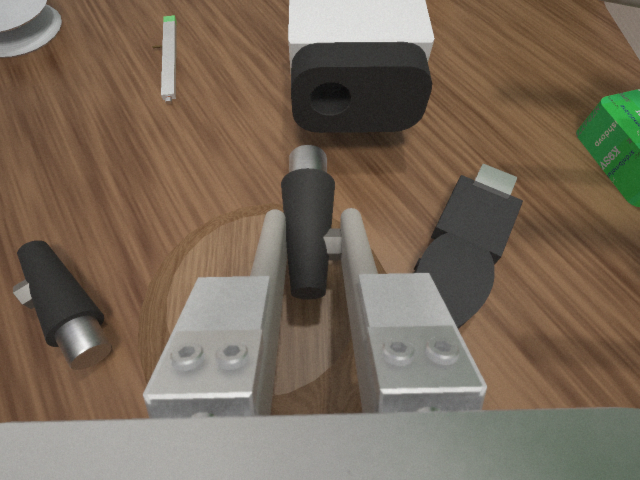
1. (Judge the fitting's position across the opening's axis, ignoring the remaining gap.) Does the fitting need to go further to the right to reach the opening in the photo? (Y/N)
Y

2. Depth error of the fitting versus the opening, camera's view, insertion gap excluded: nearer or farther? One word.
farther

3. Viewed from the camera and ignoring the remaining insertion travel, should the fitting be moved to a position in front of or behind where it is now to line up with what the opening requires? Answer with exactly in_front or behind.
in_front

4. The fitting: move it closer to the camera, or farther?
Closer
